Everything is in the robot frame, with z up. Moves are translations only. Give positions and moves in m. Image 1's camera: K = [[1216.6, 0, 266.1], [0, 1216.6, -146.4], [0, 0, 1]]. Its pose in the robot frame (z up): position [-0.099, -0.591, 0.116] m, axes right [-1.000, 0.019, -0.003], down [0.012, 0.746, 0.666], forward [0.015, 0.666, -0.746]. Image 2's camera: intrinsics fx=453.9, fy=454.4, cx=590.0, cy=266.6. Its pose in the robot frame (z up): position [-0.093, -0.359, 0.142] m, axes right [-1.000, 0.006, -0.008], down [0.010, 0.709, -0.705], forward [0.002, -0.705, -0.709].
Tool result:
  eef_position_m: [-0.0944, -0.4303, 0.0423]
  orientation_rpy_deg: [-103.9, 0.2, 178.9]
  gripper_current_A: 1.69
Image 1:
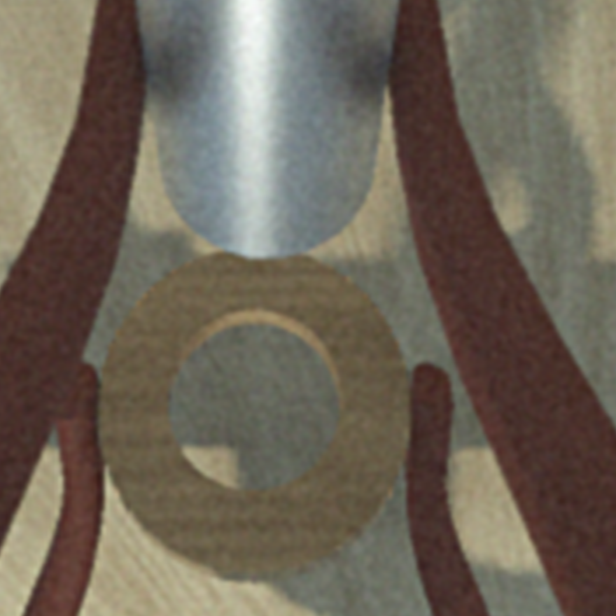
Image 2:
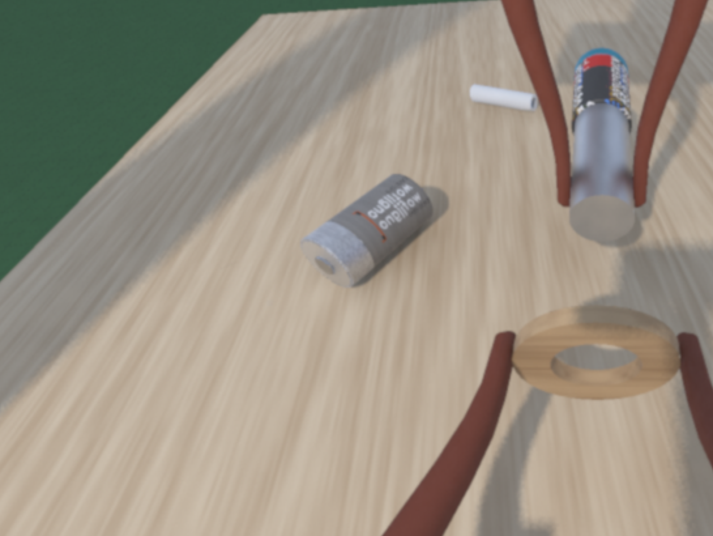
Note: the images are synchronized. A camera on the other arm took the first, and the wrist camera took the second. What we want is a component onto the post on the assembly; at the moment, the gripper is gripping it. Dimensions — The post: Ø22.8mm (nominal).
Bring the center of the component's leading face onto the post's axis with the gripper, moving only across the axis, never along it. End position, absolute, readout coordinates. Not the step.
[-0.0961, -0.4310, 0.0355]
